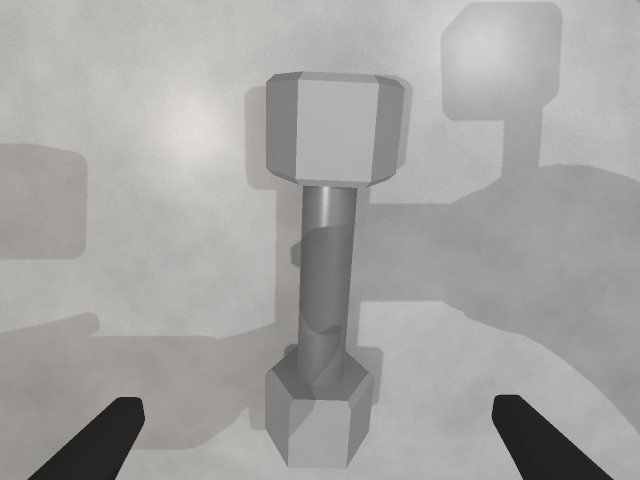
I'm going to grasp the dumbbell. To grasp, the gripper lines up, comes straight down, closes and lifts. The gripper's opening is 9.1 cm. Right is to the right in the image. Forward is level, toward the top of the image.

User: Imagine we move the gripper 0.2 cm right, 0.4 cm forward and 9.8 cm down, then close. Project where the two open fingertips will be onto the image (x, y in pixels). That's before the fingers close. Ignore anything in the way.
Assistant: [229, 258] and [415, 257]

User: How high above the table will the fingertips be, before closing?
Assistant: 1.5 cm

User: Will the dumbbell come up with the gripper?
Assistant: Yes.

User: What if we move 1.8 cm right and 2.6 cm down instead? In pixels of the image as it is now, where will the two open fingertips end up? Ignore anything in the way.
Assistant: [232, 351] and [514, 350]

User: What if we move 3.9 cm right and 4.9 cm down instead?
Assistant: [302, 315] and [542, 314]

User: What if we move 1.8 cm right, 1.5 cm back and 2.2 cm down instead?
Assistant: [232, 399] and [511, 397]
